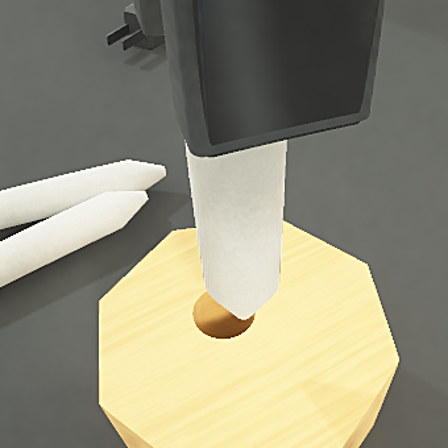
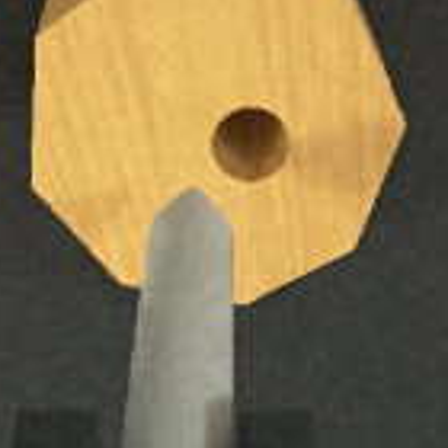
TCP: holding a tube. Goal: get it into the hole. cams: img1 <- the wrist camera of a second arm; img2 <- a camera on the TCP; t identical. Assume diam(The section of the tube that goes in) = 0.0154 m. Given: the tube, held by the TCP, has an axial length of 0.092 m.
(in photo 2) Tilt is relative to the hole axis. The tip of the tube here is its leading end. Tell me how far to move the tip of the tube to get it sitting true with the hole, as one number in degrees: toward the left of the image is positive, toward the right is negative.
2.5°
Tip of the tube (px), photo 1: (243,312)
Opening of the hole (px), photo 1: (223,311)
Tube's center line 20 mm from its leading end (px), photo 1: (241,258)
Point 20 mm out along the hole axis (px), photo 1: (217,263)
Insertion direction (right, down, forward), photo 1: [-0.01, 0.64, 0.77]
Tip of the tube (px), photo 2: (193,195)
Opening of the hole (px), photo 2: (250,145)
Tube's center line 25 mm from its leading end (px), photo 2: (188,275)
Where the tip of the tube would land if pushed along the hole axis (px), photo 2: (192,153)
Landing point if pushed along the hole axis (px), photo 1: (246,347)
